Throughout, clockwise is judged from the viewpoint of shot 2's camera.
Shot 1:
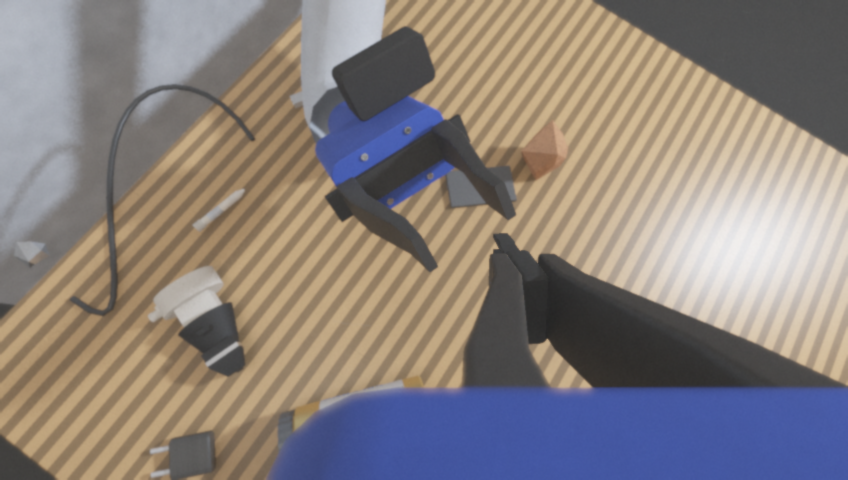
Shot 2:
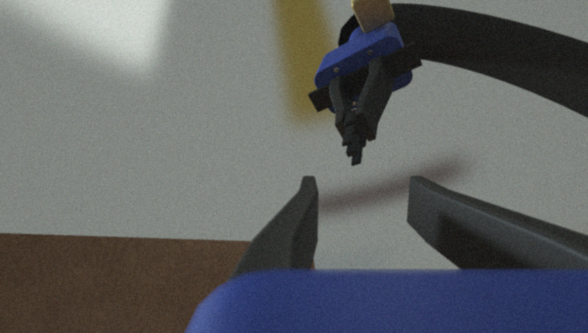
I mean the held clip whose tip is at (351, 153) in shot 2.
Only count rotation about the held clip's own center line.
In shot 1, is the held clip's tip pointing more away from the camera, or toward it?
away
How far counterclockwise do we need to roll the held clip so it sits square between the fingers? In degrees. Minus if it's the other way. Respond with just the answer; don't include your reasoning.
2.3
